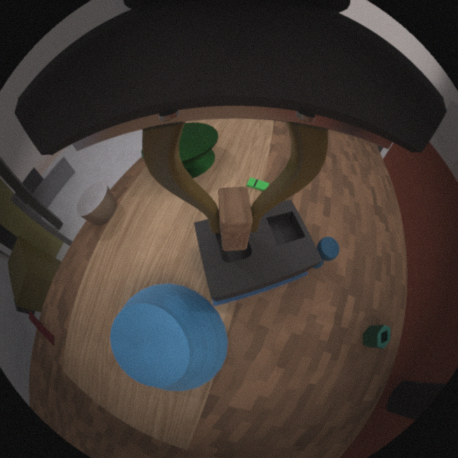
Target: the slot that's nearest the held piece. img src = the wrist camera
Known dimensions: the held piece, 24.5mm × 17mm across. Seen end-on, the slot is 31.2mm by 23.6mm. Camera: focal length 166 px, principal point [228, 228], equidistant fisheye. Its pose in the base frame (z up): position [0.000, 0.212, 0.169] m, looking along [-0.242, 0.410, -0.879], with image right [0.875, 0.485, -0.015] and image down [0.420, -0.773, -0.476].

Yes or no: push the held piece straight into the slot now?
No. Twist the held piece 12° anticlockwise, as seen from its rear end. Then push it straight in.
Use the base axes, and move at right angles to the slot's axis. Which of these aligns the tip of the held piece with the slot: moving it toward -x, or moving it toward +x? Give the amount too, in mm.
0 mm
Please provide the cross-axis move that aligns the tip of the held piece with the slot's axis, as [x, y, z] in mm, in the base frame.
[0.1, -0.9, 0.0]
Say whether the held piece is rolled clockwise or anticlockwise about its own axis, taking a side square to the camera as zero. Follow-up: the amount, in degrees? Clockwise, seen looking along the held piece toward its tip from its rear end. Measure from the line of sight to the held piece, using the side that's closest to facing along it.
6° anticlockwise
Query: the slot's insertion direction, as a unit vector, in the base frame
[0.00, 0.00, -1.00]
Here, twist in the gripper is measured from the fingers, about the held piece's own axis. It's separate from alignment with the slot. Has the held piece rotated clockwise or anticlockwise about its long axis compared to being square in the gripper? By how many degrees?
3° anticlockwise
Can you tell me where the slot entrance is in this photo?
[233, 241]
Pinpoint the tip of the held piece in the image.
[233, 234]
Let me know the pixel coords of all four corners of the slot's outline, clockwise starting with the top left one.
[213, 228], [241, 221], [253, 255], [223, 264]
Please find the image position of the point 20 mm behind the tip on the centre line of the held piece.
[234, 220]
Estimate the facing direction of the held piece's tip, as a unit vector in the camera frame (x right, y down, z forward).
[0.01, 0.48, 0.88]
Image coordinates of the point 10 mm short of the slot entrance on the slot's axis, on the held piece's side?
[233, 236]
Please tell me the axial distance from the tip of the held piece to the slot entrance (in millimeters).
10
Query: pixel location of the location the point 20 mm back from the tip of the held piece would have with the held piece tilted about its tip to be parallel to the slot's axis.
[234, 220]
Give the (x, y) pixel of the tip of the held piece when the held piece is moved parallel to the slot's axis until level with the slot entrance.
[233, 240]
